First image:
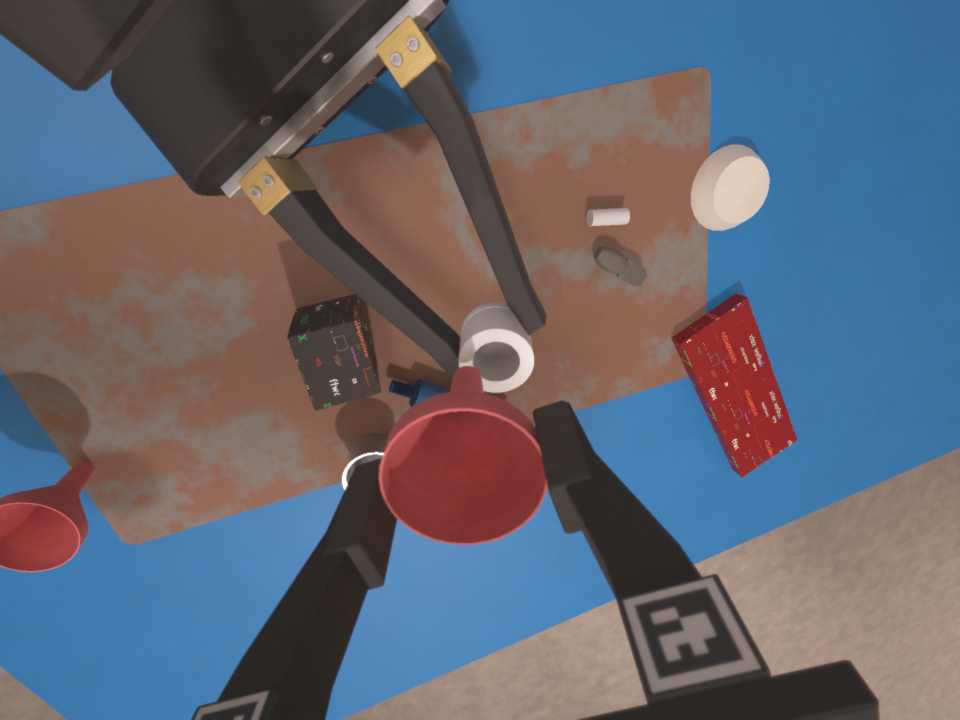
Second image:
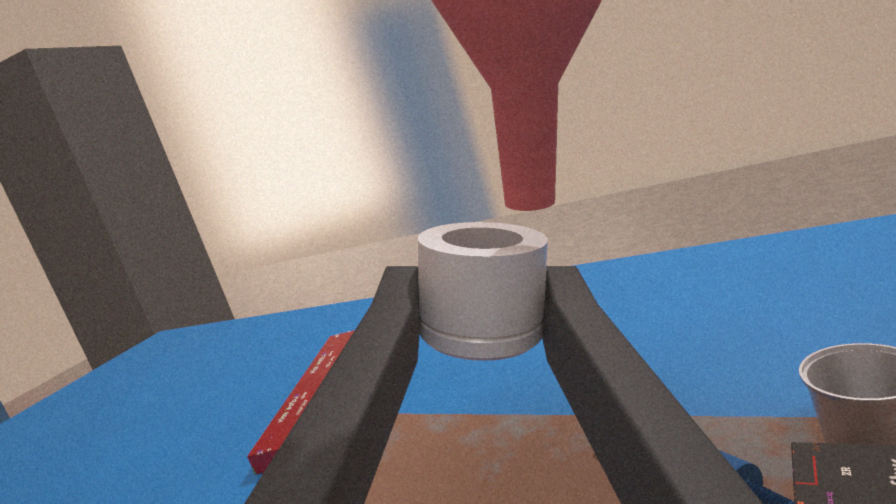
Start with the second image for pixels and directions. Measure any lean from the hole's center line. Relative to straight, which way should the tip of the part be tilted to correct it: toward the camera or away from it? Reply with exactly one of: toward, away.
toward
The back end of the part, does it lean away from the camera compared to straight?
No
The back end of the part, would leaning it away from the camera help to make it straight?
Yes
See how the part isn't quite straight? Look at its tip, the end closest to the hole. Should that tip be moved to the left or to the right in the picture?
Left
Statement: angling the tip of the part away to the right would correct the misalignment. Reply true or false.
false
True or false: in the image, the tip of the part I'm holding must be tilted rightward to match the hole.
False
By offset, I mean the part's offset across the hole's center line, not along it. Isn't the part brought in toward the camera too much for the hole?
Yes
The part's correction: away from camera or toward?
Away from the camera.
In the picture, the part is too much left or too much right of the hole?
Too much right
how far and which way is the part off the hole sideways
11.4 mm right
